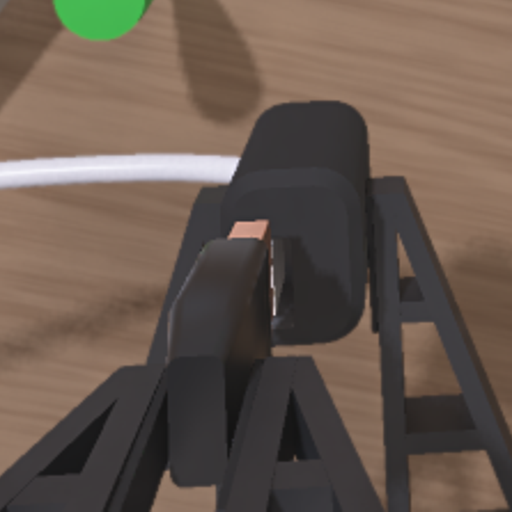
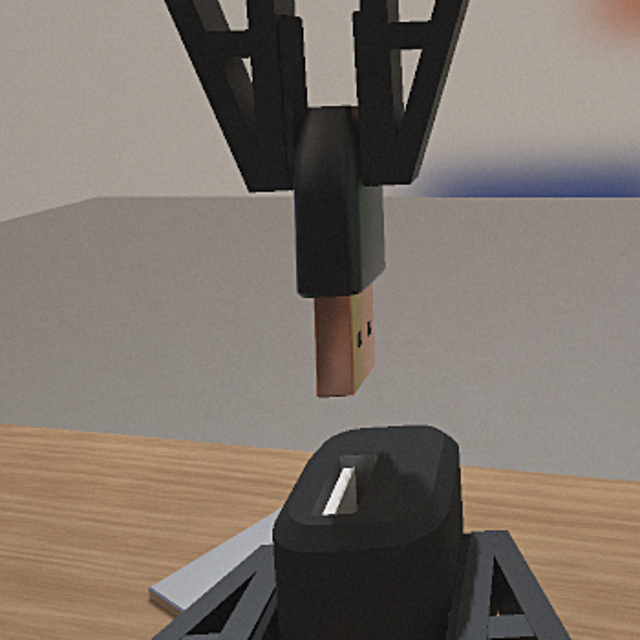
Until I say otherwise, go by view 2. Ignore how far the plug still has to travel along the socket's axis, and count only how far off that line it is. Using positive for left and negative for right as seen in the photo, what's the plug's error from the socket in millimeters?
-0.9 mm

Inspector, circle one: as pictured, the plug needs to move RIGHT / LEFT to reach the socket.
Left

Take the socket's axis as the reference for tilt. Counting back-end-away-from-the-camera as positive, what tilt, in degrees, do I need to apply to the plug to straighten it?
-5 degrees

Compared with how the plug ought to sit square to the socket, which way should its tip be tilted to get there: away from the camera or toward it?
Away from the camera

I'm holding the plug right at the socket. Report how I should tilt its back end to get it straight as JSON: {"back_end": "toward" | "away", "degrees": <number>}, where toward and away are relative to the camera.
{"back_end": "toward", "degrees": 5}

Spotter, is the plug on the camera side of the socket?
No

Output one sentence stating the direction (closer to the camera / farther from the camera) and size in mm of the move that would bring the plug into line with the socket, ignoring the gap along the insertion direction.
Move it 6.9 mm closer to the camera.

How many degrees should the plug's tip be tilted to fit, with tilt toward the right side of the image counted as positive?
2°

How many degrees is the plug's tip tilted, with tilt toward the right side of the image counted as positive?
-2°
